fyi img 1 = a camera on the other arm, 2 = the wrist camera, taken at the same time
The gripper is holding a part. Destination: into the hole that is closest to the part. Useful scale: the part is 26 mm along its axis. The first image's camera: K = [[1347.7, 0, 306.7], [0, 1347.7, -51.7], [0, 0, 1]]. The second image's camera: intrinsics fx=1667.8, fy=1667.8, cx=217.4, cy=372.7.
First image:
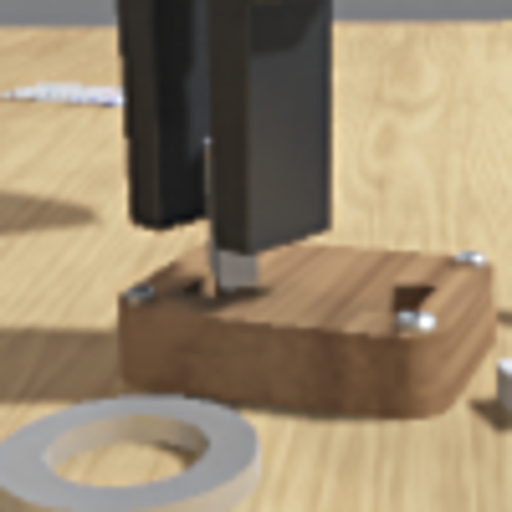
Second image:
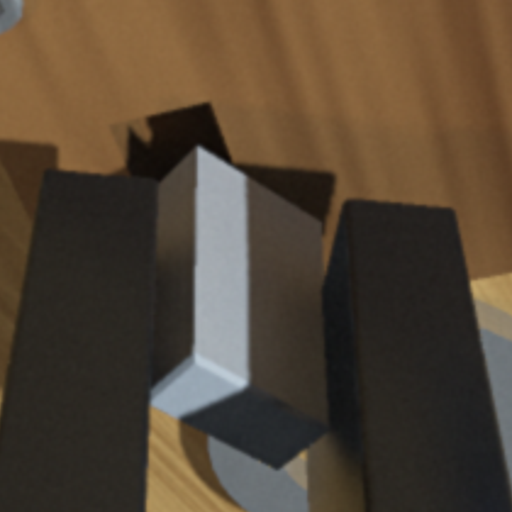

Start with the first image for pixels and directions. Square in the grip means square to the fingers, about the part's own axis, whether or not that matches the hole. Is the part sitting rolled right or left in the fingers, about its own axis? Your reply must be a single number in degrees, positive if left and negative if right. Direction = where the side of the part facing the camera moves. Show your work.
Across its tip, its midline runs from (217, 278) to (248, 275)
Square in the fingers, that would run from (220, 281) to (244, 273)
So it's rolled about 31° left
=> 31
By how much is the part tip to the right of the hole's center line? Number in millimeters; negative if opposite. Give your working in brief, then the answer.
Tip at (232, 277), hole at (219, 281)
Gap along the axis ≈ 1.8 mm
Pushed straight in, it lands at (232, 286)
Its miss has a component of 13.8 px right
Scale that way ≈ 5.17 px/mm
Offset = 13.8 / 5.17 = 2.7 mm
=> 2.7
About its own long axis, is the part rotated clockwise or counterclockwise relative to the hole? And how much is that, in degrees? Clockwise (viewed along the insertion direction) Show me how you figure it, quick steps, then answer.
Across its tip, its midline runs from (217, 278) to (248, 275)
Matched to the hole, that would run from (218, 276) to (247, 278)
So it's rolled about 35° counterclockwise
=> 35° counterclockwise
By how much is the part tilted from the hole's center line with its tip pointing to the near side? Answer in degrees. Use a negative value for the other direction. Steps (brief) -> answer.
If it were straight, the part would be seen about 73° from end-on
It's seen about 73° from end-on
Its tail end leans 73 - 73 = 0°
=> 0
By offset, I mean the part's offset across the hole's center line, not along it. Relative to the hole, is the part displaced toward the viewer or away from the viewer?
Toward the viewer
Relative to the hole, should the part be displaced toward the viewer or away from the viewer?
Away from the viewer
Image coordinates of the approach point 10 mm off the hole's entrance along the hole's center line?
(217, 231)
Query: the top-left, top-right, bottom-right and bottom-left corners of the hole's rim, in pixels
(178, 292), (215, 267), (257, 271), (223, 296)
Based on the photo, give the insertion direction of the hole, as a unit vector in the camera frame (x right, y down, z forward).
[0.03, 1.00, 0.06]
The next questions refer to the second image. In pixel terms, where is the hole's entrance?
(187, 182)
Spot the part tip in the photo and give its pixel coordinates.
(235, 204)
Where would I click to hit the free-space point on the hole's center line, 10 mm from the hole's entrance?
(185, 259)
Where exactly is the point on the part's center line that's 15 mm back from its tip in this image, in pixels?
(236, 323)
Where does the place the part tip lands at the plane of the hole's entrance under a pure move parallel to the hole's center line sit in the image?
(235, 191)
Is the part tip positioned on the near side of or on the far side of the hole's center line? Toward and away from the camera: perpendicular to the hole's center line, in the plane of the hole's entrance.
far side
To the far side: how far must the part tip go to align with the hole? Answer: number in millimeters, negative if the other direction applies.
-0.9
